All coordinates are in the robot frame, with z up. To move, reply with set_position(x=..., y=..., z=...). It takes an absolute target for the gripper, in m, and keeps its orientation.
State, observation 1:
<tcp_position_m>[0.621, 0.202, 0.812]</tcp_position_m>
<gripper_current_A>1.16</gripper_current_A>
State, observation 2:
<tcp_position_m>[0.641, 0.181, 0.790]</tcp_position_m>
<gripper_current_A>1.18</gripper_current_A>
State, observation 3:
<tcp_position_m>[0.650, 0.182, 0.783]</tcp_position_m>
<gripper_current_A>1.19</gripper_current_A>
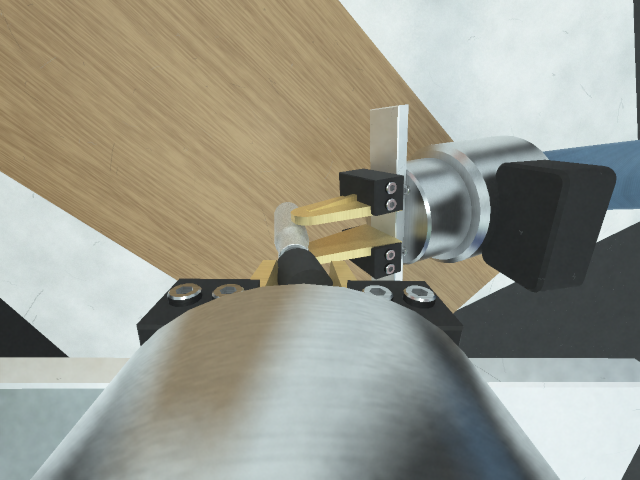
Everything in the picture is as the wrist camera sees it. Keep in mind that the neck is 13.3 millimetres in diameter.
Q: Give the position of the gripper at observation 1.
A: [0.621, 0.202, 0.812]

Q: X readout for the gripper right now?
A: 0.650
